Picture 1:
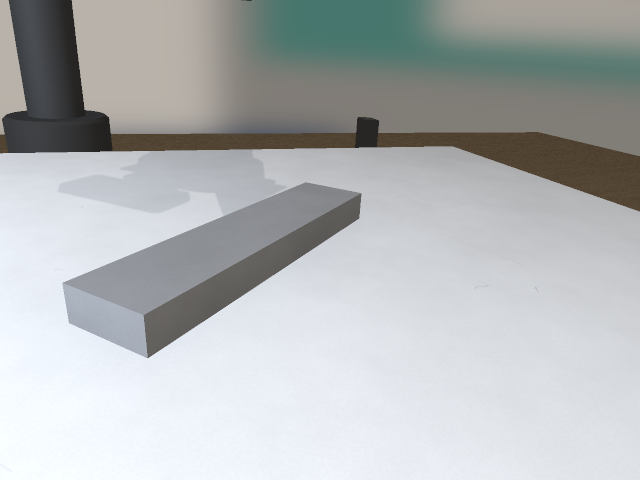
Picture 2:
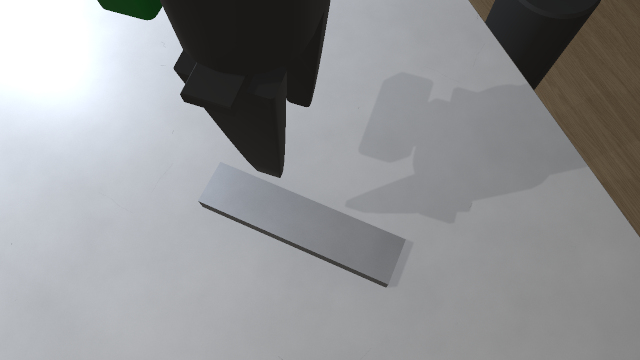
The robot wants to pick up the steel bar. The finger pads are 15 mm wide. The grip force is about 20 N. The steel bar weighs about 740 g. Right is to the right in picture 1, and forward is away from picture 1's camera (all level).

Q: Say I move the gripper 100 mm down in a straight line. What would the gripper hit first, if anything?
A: The steel bar
